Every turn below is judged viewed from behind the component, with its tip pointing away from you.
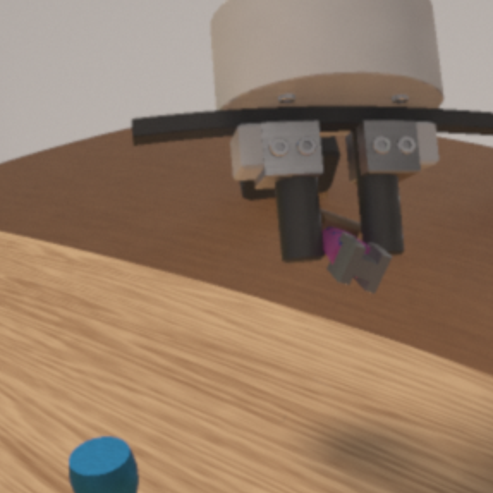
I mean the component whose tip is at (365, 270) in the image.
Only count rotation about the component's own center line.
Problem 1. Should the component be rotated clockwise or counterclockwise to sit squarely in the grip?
clockwise
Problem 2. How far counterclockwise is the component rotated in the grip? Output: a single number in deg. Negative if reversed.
23
